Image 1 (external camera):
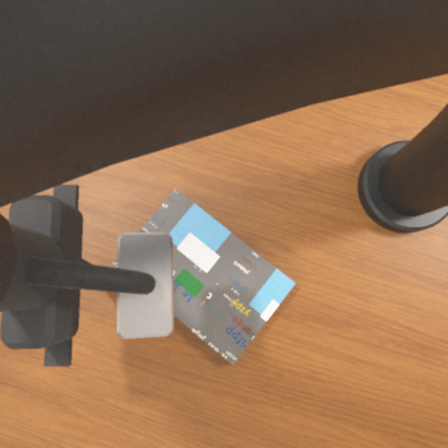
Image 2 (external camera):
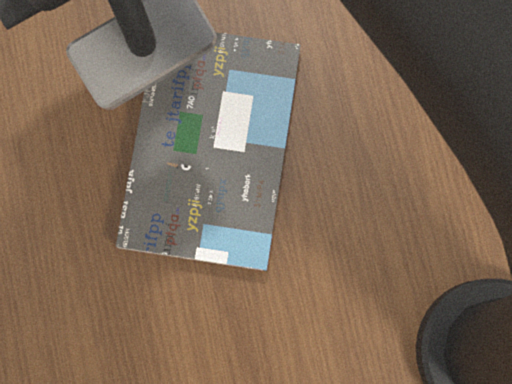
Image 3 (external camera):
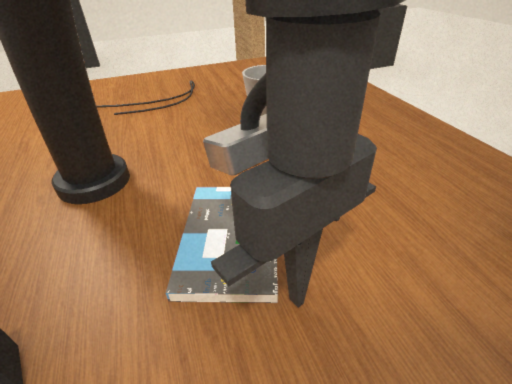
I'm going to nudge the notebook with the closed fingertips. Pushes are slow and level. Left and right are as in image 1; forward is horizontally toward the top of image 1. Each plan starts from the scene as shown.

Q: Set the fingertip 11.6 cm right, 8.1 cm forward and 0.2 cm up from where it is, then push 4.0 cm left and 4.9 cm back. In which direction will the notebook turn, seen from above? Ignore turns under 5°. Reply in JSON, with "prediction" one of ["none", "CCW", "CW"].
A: {"prediction": "CCW"}

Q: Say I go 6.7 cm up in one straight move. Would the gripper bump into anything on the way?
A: No.

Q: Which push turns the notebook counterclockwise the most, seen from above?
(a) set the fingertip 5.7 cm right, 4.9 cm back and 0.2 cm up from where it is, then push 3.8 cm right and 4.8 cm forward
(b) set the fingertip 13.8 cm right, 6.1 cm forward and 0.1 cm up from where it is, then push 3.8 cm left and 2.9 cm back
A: (b)

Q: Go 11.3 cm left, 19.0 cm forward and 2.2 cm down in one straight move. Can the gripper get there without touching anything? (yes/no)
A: no

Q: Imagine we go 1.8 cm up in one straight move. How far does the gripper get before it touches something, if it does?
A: All the way

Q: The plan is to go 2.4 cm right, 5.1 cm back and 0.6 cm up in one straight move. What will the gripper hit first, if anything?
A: Nothing

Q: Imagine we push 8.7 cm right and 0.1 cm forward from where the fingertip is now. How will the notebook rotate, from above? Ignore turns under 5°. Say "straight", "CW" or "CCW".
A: CW

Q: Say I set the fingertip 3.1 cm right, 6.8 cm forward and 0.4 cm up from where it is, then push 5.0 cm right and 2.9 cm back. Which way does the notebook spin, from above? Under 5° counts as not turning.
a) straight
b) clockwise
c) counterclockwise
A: b

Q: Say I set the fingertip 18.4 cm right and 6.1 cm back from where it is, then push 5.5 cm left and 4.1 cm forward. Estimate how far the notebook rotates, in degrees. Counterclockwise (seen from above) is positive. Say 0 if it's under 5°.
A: 0

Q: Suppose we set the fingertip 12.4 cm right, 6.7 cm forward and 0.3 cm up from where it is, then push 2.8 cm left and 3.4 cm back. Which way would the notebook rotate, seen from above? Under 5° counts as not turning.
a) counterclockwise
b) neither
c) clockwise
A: a
